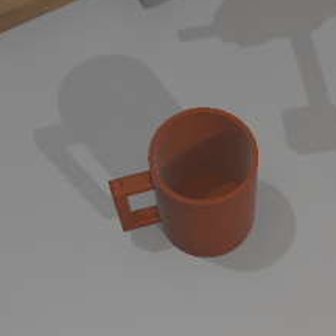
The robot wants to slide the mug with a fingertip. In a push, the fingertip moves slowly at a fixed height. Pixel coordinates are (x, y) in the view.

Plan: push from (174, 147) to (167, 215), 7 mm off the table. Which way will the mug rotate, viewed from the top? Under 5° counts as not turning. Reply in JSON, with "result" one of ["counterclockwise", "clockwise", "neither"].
{"result": "counterclockwise"}
